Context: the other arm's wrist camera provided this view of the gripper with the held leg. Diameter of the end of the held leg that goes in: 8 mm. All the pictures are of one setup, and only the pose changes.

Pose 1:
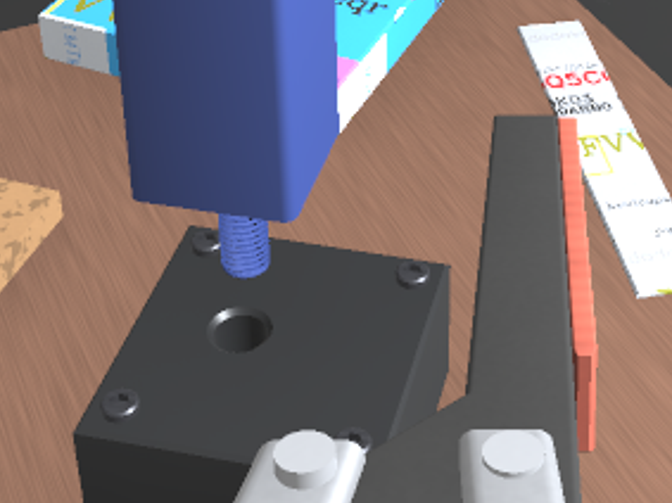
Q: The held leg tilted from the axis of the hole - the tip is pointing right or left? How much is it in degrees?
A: 0°
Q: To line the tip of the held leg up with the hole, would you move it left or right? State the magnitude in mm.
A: 1.8 mm left
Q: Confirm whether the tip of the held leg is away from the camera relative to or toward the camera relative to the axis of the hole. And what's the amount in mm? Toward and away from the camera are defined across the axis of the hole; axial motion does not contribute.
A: 6.7 mm away
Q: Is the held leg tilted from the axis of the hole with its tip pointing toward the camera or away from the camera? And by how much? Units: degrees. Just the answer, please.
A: 2° toward
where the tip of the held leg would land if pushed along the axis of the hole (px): (248, 300)

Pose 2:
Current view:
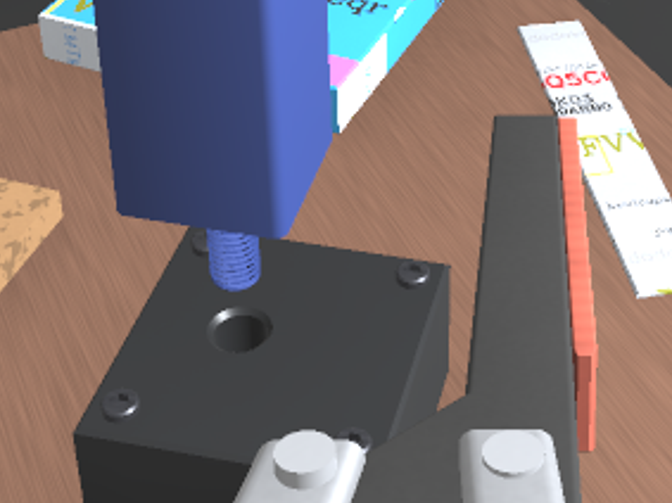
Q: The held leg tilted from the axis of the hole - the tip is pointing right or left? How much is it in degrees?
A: 0°
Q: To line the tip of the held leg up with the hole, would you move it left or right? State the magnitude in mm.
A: 0.0 mm
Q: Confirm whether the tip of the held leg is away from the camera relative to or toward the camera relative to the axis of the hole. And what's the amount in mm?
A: 0.0 mm
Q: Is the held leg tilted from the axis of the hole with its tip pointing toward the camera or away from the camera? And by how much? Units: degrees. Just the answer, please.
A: 0°
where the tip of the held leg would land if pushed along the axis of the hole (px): (239, 329)

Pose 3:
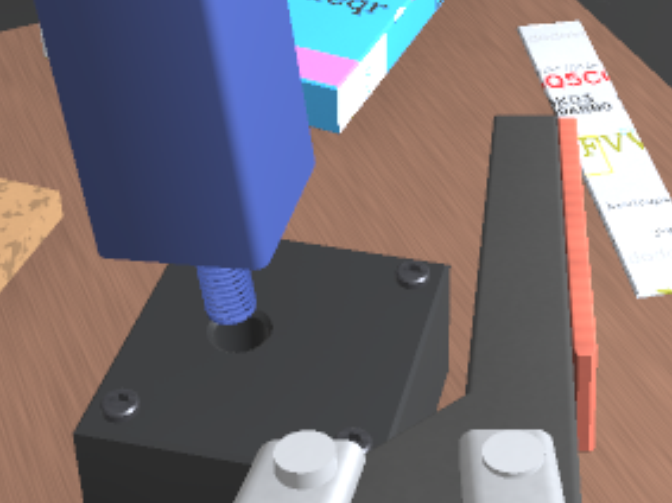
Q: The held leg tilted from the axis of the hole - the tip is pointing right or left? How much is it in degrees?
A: 6° right
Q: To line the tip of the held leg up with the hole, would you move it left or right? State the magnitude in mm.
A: 1.0 mm right
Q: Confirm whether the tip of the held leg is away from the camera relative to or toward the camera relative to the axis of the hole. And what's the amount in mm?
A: 4.9 mm toward
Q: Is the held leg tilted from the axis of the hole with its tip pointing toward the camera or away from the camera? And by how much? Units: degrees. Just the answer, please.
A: 1° toward
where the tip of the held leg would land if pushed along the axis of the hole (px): (235, 351)

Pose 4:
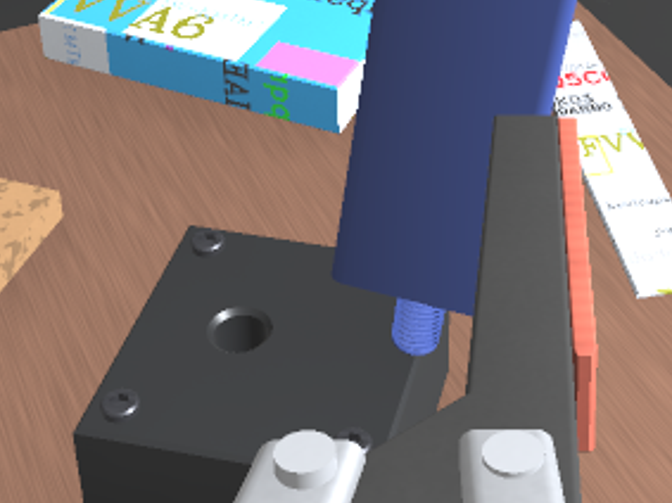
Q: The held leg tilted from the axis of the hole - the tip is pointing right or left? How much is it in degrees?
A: 7° left
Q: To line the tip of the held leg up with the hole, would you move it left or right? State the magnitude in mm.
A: 28.3 mm left
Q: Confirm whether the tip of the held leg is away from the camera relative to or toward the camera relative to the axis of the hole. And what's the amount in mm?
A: 6.5 mm toward
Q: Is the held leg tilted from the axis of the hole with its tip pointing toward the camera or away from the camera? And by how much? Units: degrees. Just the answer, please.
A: 3° away
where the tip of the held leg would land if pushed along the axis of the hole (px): (414, 346)

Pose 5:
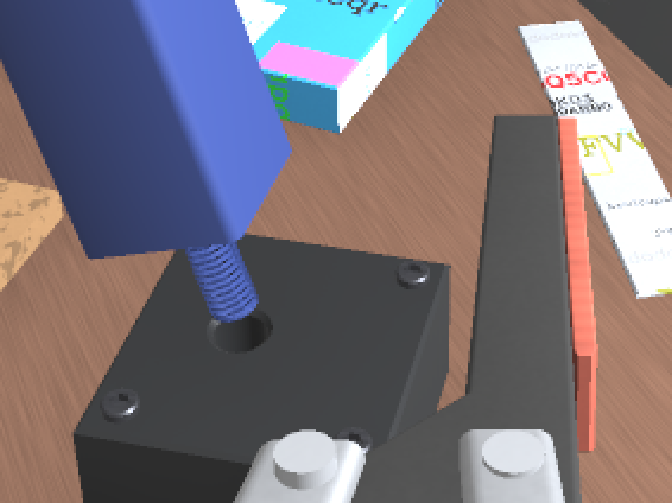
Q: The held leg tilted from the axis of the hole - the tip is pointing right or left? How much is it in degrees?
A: 15° right
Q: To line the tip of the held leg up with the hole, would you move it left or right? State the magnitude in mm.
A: 0.4 mm right
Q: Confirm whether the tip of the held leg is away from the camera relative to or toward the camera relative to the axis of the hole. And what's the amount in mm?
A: 1.3 mm toward
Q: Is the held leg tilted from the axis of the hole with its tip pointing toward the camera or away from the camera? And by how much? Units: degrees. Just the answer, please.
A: 11° toward
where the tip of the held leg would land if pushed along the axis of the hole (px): (237, 335)

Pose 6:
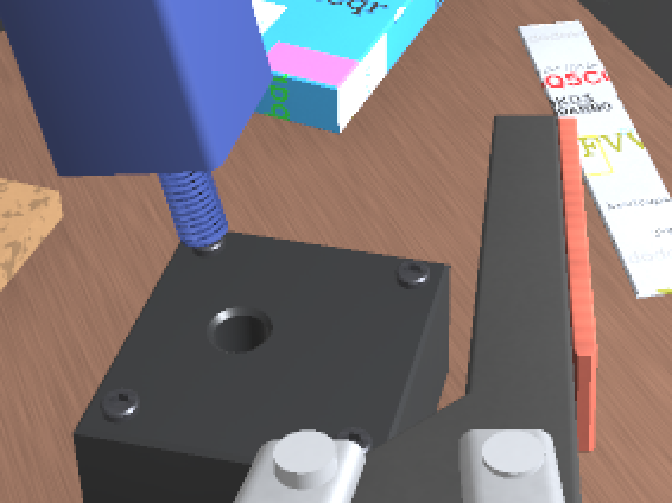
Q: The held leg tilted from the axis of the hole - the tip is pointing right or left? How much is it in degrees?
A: 11° right
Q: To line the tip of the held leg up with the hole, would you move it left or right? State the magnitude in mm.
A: 4.4 mm right
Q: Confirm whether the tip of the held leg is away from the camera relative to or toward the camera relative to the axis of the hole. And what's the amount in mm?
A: 1.1 mm away
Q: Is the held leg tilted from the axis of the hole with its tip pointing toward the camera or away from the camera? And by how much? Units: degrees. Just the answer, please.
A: 6° toward
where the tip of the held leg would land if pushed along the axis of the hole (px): (212, 327)

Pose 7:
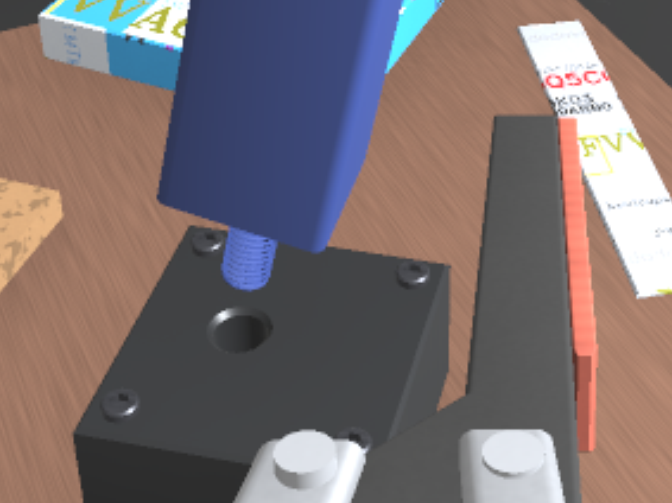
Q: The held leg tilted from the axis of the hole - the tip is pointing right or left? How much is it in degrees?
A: 11° left
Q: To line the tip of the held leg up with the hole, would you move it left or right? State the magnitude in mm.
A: 1.5 mm left
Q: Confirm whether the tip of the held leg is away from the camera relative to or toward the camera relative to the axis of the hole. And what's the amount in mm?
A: 1.9 mm away
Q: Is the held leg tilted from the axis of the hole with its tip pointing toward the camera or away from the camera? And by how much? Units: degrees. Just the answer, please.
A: 3° away
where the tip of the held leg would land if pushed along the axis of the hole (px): (248, 320)

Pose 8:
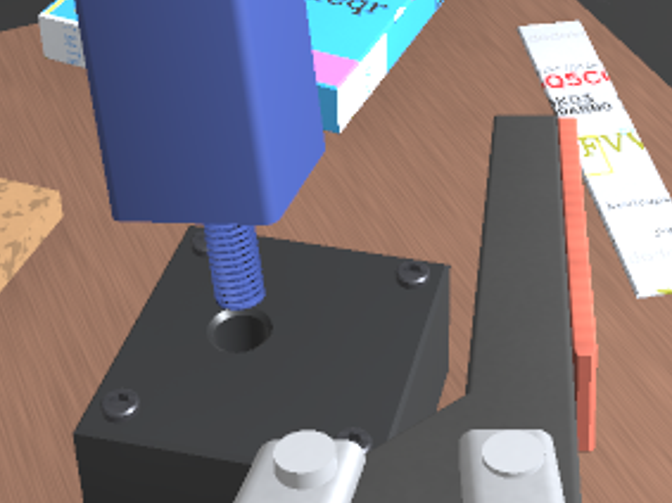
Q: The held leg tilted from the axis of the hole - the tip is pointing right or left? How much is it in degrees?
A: 4° right
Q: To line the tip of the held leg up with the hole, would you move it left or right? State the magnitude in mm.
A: 0.5 mm left
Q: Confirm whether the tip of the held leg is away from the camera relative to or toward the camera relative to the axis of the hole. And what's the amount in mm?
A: 2.5 mm toward
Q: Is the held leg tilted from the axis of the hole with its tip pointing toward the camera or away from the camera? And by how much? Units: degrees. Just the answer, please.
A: 12° toward
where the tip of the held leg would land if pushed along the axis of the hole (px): (243, 340)
